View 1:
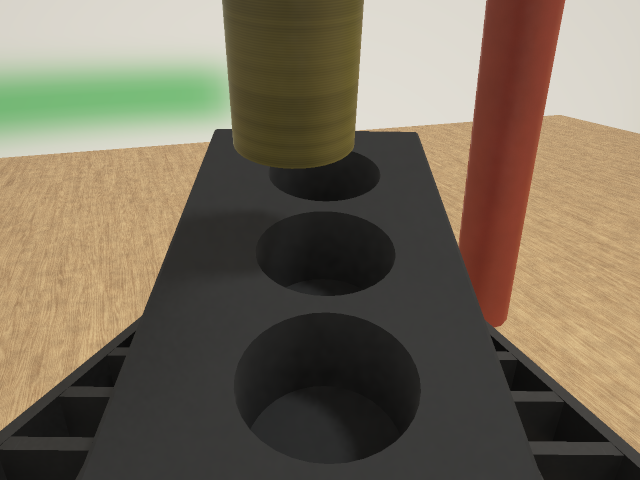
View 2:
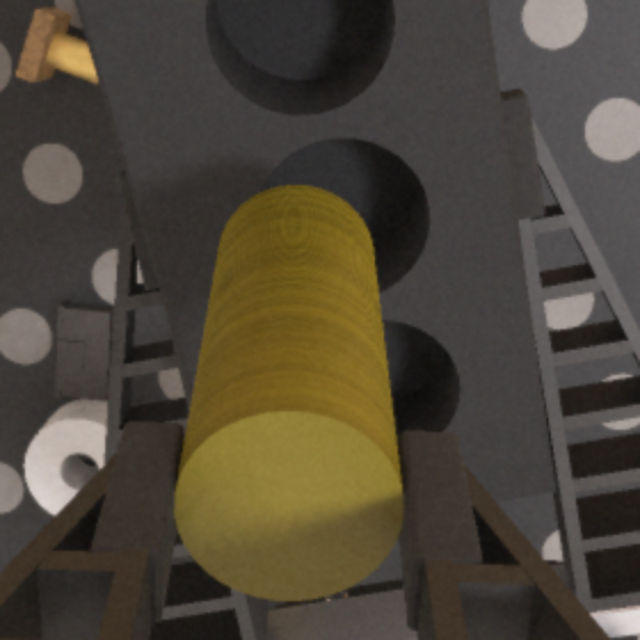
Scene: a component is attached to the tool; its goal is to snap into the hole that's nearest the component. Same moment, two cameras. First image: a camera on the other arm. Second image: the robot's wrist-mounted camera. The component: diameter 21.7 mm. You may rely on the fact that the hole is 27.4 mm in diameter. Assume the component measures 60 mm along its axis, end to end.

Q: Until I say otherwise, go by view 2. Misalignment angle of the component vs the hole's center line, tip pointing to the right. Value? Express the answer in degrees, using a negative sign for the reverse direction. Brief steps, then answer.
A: Tip at (296, 258)
50 mm back along its center line: (290, 454)
If it were straight, that would be at (288, 460)
The difference has a component of 2.3 px to the right
At about 9.83 px/mm, that's 2.3 / 9.83 = 0.2 mm
Its tail end leans asin(0.2 / 50) = 0° that way
So: 0

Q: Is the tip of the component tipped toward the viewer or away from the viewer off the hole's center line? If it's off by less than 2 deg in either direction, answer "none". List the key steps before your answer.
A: Tip at (296, 258)
50 mm back along its center line: (290, 454)
If it were straight, that would be at (288, 460)
The difference has a component of 5.5 px toward the viewer
At about 8.23 px/mm, that's 5.5 / 8.23 = 0.7 mm
Its tail end leans asin(0.7 / 50) = 1° that way, so its tip points away from the viewer
So: none

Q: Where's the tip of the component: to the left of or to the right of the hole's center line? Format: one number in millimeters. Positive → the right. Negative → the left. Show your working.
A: Tip at (296, 258), hole at (342, 222)
Gap along the axis ≈ 20.9 mm
Pushed straight in, it lands at (298, 203)
Its miss has a component of 44.0 px to the left
Scale that way ≈ 6.43 px/mm
Offset = 44.0 / 6.43 = 6.8 mm
So: -6.8

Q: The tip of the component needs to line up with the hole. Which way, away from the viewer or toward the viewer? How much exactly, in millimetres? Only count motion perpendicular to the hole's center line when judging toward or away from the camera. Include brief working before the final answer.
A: View 2: tip at (296, 258), hole at (342, 222)
View 1: tip at (294, 140), hole at (325, 249)
Let g be the gap along the axis, d the offset away from view 2's camera, and s the offset to the right in view 2
s ≈ -6.8 mm
In view 2 it looks 4.7 mm out along the axis: 0.38 g + 0.92 d + 0.04 s = 4.7
In view 1 it looks 19.3 mm out along the axis: 0.8 g - 0.59 d - 0.1 s = 19.3
Solving: g = 20.9 mm, d = -3.2 mm
So: Away, 3.2 mm

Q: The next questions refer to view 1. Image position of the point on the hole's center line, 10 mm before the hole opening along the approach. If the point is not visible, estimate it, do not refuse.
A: (326, 206)

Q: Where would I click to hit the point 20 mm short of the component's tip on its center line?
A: (293, 23)

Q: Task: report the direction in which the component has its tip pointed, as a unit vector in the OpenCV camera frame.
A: [-0.02, 0.81, 0.58]

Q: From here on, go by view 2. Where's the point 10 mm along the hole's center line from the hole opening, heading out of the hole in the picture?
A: (343, 247)

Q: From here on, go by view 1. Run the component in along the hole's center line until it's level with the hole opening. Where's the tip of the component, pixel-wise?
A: (295, 235)

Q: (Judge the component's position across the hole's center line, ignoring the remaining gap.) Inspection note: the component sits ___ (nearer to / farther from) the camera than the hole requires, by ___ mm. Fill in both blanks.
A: Farther from, 4.6 mm
